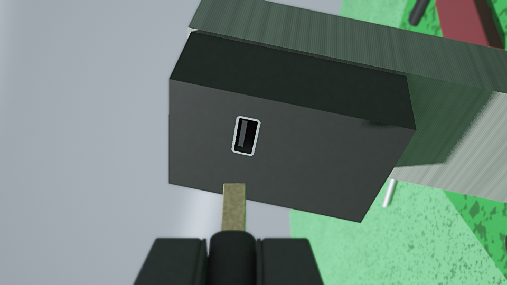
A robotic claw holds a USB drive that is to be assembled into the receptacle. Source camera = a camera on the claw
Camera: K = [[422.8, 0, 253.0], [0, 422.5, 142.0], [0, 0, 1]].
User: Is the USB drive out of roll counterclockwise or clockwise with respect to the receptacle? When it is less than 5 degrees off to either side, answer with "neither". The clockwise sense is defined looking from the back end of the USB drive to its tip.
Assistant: counterclockwise
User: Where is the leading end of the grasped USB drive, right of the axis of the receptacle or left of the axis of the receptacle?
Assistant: right
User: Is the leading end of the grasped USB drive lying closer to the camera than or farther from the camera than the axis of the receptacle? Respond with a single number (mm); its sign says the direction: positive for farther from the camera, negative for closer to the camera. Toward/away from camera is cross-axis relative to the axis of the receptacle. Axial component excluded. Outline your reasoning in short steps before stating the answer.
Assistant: Tip at (235, 200), receptacle at (245, 136)
Gap along the axis ≈ 24.2 mm
Pushed straight in, it lands at (252, 124)
Its miss has a component of 13.7 px closer to the camera
Scale that way ≈ 2.79 px/mm
Offset = 13.7 / 2.79 = 4.9 mm
Answer: -4.9
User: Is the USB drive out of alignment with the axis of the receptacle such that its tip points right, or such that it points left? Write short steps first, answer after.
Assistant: Tip at (235, 200)
10 mm back along its center line: (234, 241)
If it were straight, that would be at (226, 241)
The difference has a component of 7.2 px right
At about 5.11 px/mm, that's 7.2 / 5.11 = 1.4 mm
Its back end leans asin(1.4 / 10) = 8° that way, so its tip points left
Answer: left
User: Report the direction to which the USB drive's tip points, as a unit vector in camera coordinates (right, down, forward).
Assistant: [0.00, -0.71, 0.70]
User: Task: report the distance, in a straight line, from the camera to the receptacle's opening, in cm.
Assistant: 11.0 cm
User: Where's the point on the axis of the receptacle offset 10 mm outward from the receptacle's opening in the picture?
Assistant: (239, 164)
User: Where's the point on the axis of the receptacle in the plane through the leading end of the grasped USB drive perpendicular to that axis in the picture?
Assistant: (228, 212)
